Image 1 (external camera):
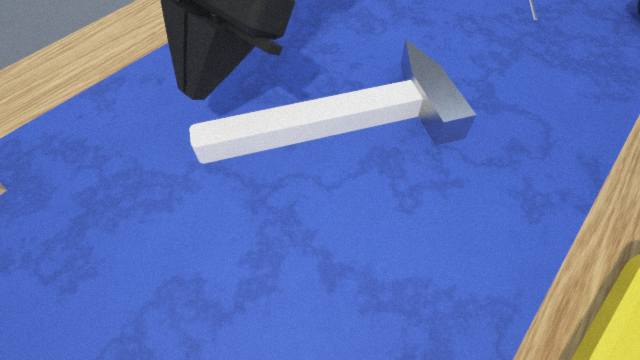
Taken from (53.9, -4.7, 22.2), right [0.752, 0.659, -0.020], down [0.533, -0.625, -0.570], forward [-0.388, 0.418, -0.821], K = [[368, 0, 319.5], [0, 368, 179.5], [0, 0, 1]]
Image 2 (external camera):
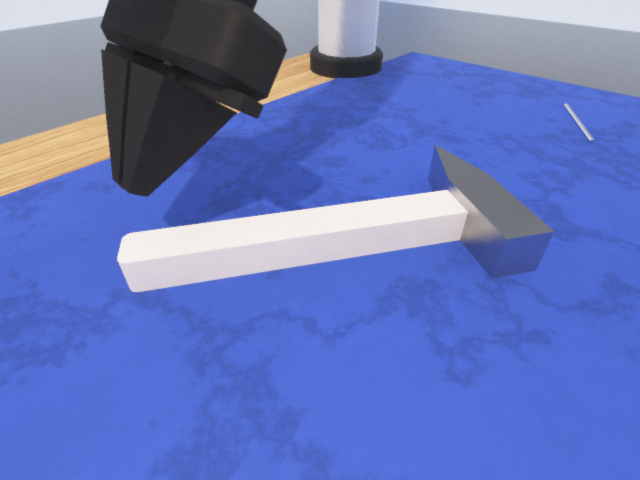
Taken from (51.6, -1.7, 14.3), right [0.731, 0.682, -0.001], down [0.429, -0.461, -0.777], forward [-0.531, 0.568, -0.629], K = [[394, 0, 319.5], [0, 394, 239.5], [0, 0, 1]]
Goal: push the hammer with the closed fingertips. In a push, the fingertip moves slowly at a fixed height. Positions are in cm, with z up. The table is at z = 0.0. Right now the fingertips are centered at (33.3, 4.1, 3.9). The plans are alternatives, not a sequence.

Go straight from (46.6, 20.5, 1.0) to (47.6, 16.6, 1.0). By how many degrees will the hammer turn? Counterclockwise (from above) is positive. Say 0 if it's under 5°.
-16

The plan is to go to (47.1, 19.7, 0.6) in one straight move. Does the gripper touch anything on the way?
Yes.

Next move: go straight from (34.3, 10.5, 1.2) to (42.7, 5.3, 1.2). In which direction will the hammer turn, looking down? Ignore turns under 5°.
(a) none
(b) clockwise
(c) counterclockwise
c

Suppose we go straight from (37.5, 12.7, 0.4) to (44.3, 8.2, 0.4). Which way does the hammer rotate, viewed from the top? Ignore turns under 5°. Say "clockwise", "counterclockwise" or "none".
counterclockwise

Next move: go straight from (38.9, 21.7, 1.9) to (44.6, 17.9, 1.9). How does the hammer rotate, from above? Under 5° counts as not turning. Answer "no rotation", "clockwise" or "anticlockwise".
clockwise
